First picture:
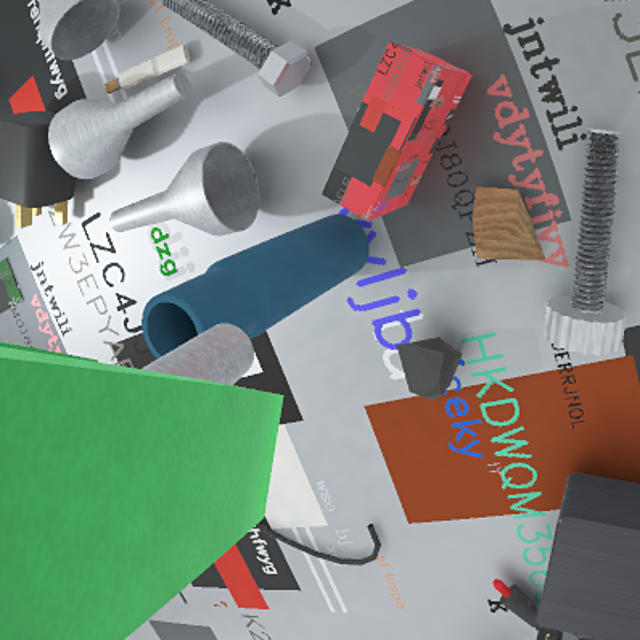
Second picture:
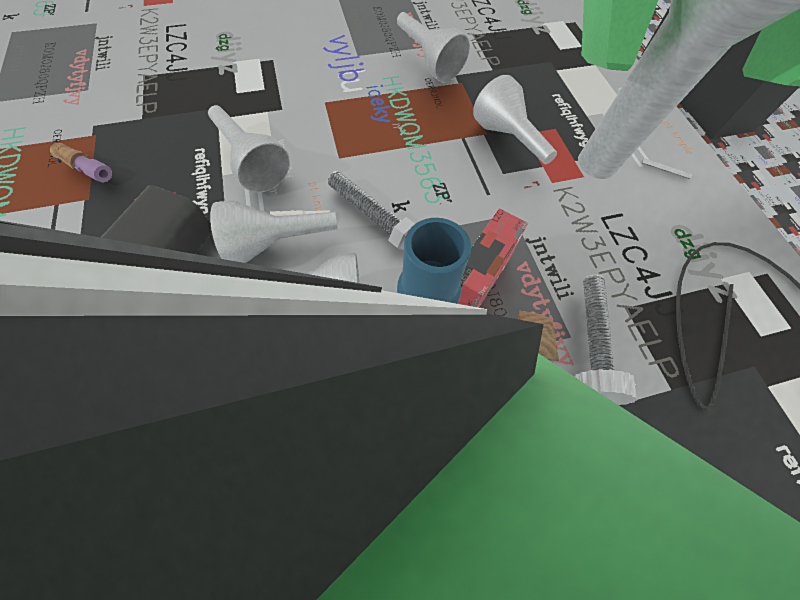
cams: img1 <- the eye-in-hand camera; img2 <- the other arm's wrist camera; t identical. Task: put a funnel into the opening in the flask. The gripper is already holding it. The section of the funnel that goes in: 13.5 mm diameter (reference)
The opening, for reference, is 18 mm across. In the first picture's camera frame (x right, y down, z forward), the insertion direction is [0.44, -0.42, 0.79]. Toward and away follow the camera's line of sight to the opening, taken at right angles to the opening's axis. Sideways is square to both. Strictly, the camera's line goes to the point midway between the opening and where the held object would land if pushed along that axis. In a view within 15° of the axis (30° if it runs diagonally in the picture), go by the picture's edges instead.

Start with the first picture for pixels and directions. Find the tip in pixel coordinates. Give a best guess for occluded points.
[229, 349]

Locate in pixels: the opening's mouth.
[171, 333]

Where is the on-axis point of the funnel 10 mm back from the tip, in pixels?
[202, 370]

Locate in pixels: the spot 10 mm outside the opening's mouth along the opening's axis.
[147, 347]

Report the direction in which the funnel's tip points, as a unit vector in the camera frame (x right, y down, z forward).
[0.36, -0.43, 0.83]

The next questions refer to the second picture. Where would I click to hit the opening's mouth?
[437, 243]

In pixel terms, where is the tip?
[596, 164]

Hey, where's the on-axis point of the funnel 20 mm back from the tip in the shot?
[645, 99]

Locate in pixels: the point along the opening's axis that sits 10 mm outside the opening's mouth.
[441, 225]

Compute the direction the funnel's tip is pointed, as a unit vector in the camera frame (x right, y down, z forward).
[-0.12, 0.43, 0.89]

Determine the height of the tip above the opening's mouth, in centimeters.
2.9

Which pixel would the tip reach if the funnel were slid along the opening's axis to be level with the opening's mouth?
[555, 227]

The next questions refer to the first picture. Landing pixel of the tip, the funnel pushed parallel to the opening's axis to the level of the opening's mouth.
[300, 304]

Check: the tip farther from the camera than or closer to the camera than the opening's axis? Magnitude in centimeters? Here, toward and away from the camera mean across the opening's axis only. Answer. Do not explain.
4.1 cm closer

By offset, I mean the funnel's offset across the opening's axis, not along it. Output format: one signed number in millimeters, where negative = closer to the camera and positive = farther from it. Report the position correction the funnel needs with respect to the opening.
41

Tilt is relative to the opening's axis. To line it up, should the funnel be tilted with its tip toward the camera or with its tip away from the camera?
Tilt it 5° with its tip toward the camera.
